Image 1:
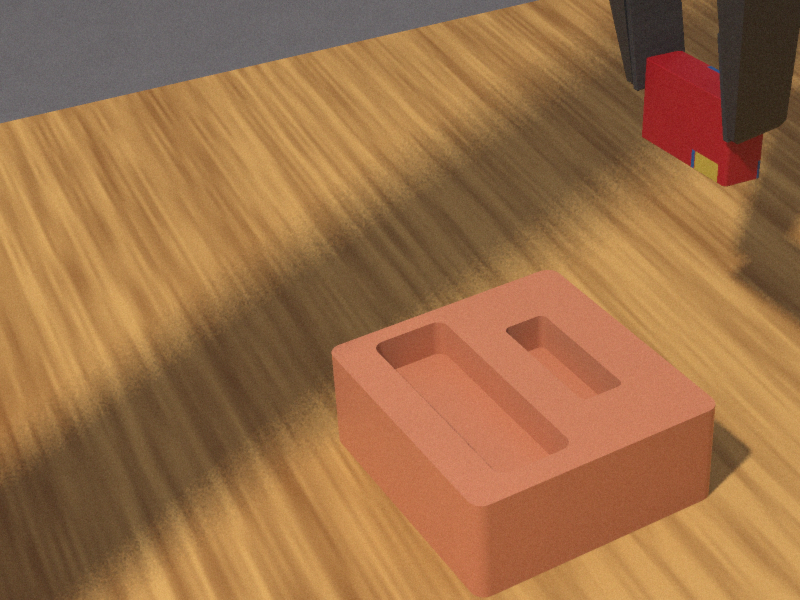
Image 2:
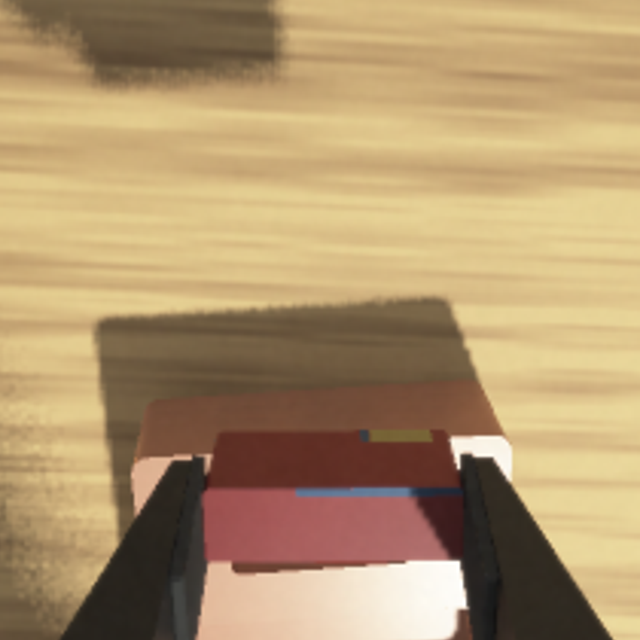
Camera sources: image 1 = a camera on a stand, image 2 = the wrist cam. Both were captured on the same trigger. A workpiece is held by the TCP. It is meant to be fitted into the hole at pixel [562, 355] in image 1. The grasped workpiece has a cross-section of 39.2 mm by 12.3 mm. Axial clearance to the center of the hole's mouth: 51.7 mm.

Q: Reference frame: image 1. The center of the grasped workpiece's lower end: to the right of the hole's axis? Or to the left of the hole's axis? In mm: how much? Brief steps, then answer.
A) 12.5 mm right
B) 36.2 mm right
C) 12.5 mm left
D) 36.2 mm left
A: Leading end at (698, 156), hole at (562, 355)
Gap along the axis ≈ 51.7 mm
Pushed straight in, it lands at (689, 308)
Its miss has a component of 125.2 px right
Scale that way ≈ 3.46 px/mm
Offset = 125.2 / 3.46 = 36.2 mm
=> B

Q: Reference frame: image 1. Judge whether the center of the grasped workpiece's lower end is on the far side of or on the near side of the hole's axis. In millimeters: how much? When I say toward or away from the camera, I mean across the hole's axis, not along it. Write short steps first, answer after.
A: Image 1: leading end at (698, 156), hole at (562, 355)
Image 2: leading end at (332, 464), hole at (321, 541)
Let g be the gap along the axis, d the offset away from image 1's camera, and s the offset to the right in image 1
s ≈ 36.2 mm
In image 1 it looks 56.1 mm out along the axis: 0.8 g + 0.59 d - 0.03 s = 56.1
In image 2 it looks -12.7 mm out along the axis: 0.5 g - 0.56 d - 0.66 s = -12.7
Solving: g = 52.0 mm, d = 26.4 mm
=> 26.4 mm to the far side

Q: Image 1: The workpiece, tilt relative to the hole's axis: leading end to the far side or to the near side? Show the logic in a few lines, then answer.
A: If it were straight, the workpiece would be seen about 61° from end-on
It's seen about 66° from end-on
Its rear end leans 66 - 61 = 5° to the far side, so its leading end points to the near side
=> Near side

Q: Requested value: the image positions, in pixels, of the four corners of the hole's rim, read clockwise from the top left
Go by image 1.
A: (503, 329), (542, 314), (624, 384), (582, 400)

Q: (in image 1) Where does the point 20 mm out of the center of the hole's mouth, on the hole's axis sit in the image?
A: (562, 298)

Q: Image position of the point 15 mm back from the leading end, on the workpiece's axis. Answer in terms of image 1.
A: (702, 106)

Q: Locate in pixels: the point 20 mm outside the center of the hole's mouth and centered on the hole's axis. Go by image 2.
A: (326, 590)

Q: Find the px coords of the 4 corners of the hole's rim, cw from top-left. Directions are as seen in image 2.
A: (227, 520), (411, 508), (412, 562), (232, 575)

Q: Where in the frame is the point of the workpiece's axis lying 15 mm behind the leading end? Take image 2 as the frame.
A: (332, 500)

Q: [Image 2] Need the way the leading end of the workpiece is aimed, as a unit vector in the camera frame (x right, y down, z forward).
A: [0.01, -0.28, 0.96]

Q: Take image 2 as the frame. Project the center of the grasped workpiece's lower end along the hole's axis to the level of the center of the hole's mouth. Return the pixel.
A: (316, 355)

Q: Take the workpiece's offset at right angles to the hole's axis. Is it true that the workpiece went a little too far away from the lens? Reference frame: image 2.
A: No

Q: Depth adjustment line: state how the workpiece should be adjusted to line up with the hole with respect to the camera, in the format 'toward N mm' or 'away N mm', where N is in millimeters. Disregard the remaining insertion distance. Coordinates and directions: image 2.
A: away 44.5 mm
